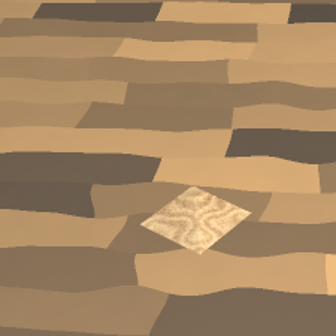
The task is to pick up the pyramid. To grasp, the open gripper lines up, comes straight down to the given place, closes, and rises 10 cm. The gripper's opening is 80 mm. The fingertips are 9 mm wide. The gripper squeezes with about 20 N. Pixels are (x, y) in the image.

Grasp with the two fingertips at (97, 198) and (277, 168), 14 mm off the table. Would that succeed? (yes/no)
no
